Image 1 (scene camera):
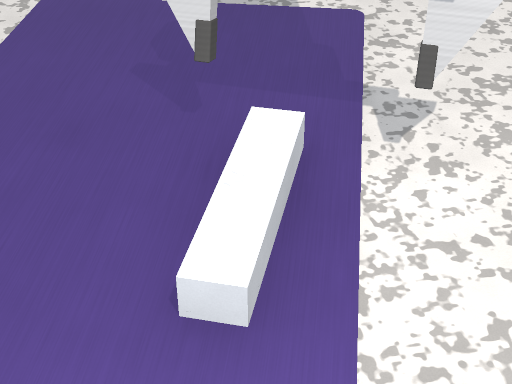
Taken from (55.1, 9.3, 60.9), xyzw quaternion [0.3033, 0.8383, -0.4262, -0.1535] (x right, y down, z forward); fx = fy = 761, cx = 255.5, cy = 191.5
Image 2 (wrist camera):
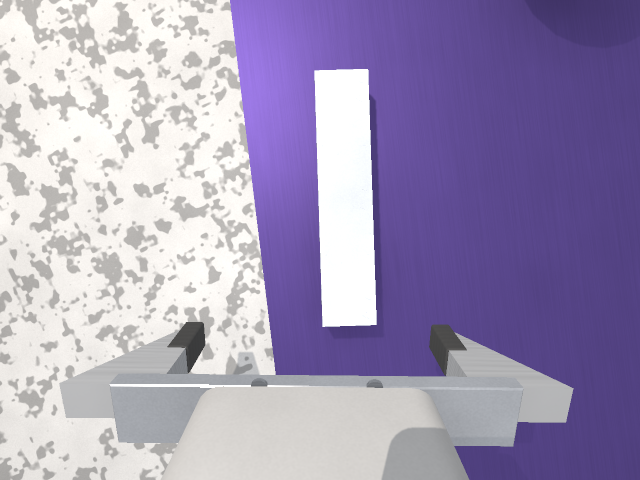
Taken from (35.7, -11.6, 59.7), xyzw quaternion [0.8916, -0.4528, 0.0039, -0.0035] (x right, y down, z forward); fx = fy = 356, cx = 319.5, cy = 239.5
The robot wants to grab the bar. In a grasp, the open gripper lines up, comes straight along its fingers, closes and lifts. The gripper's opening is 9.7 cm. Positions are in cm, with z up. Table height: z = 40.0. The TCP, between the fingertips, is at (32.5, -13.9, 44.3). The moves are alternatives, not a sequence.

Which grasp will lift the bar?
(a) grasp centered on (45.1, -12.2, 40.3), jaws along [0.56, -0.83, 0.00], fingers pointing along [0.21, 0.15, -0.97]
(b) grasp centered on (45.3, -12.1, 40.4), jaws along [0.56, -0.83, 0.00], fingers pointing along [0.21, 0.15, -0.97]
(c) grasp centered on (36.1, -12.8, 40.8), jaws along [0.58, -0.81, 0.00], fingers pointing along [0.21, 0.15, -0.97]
(c)
